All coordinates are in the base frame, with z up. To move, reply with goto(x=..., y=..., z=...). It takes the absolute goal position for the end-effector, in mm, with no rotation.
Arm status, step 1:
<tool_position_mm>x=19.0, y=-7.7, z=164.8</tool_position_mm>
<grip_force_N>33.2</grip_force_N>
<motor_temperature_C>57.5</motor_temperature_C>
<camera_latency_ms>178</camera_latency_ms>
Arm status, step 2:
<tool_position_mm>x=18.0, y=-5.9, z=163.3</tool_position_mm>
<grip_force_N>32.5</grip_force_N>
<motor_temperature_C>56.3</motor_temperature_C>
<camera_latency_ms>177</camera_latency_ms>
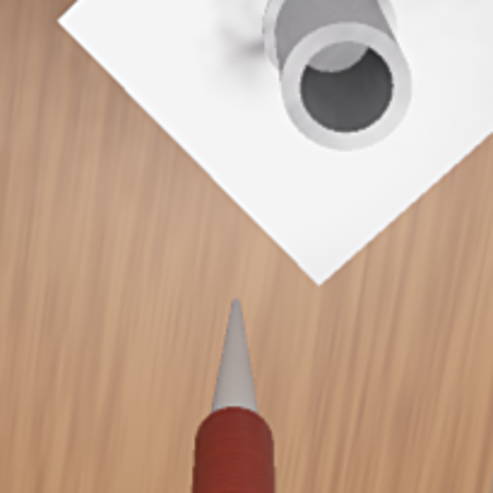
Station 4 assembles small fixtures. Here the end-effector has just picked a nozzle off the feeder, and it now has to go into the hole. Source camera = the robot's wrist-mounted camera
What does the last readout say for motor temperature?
56.3 C

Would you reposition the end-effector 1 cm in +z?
goto(x=18.0, y=-5.9, z=173.3)

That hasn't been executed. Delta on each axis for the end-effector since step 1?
x=-1.0, y=1.8, z=-1.5
